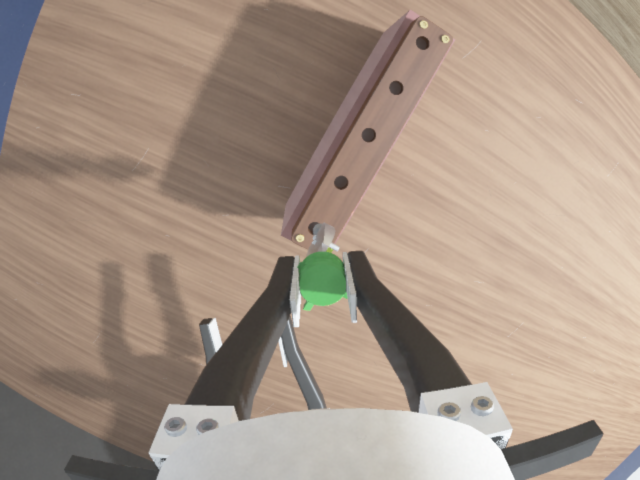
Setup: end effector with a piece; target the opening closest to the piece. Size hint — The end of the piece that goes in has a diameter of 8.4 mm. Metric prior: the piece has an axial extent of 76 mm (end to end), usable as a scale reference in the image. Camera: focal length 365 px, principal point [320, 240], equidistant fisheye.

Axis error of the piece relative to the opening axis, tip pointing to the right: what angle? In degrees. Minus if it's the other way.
2

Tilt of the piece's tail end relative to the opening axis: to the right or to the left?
left

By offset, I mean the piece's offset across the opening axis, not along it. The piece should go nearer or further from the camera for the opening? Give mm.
Further, 5 mm.

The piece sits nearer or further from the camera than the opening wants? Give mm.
Nearer, 5 mm.

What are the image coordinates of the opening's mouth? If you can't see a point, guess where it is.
[314, 228]

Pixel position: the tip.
[320, 229]

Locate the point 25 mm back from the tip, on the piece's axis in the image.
[320, 243]

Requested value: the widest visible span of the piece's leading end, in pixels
13 px

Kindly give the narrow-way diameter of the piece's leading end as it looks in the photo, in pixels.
12 px

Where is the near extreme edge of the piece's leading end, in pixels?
[319, 223]

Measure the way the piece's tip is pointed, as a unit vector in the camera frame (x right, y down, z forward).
[-0.01, -0.34, 0.94]

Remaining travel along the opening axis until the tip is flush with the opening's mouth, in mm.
17 mm

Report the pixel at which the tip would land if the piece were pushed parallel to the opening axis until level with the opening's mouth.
[319, 221]

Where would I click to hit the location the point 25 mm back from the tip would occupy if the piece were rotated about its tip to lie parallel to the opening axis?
[322, 244]
